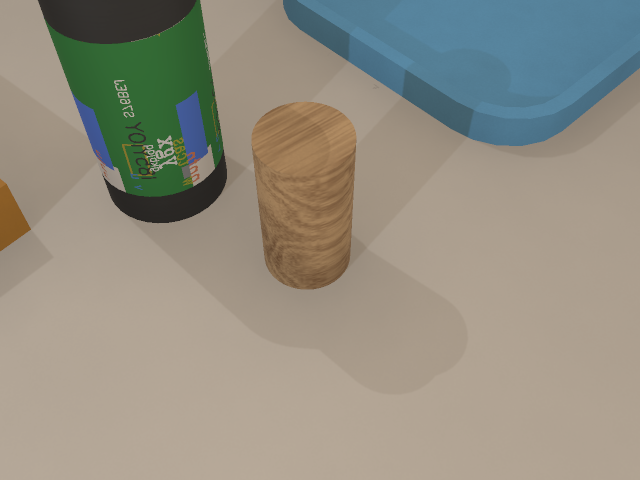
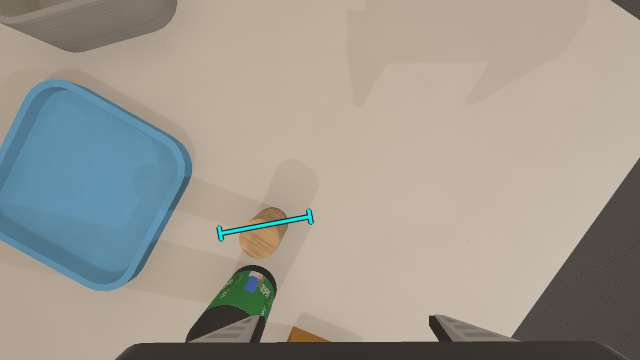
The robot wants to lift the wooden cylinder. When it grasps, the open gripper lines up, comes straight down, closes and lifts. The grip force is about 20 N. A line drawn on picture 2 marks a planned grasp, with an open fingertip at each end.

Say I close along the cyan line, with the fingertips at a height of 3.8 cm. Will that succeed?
Yes.
